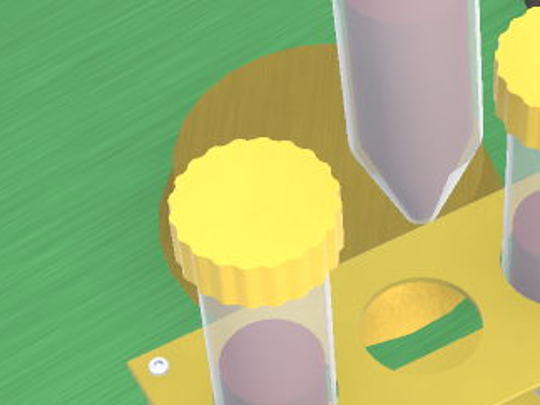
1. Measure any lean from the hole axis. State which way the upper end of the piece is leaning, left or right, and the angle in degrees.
Left, 3 degrees
